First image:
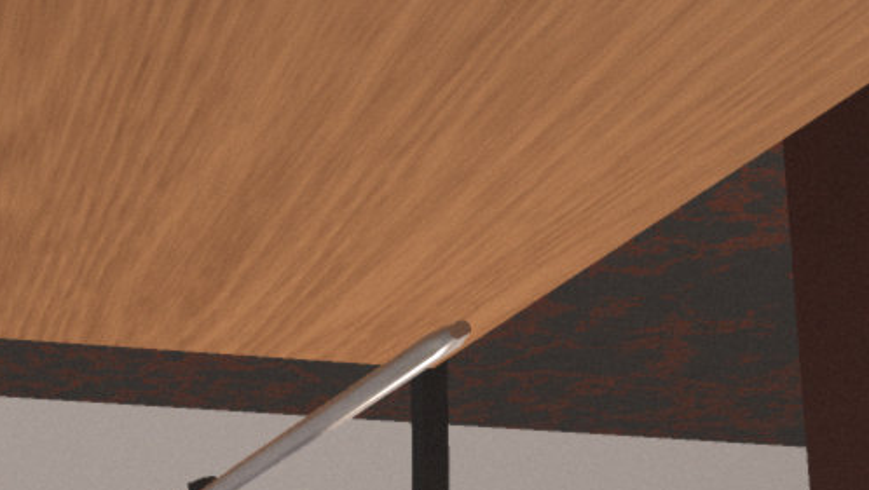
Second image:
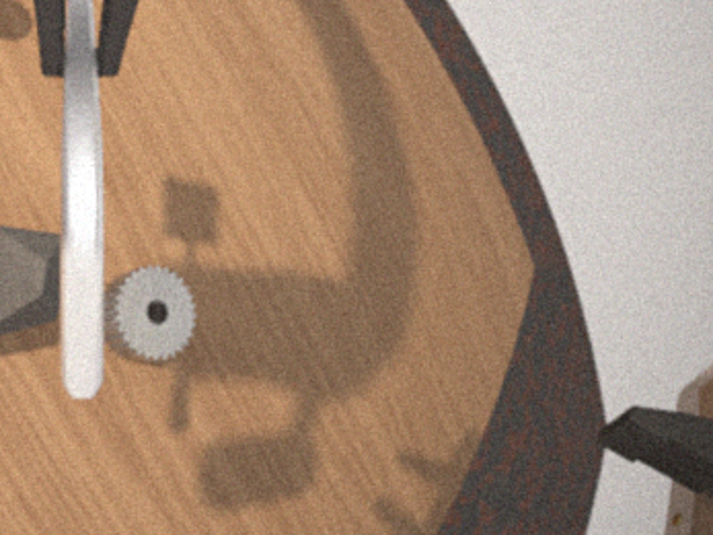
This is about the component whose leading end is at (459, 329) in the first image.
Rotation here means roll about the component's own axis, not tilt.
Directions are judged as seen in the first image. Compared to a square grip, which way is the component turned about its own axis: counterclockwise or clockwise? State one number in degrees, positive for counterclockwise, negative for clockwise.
4
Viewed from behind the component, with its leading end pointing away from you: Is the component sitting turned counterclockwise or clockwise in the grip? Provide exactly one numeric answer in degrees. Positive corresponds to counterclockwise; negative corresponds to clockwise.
-4
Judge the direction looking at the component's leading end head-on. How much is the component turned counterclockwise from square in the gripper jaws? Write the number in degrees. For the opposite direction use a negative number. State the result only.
4
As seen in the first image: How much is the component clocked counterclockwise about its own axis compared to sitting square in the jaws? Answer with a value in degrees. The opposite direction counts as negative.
4
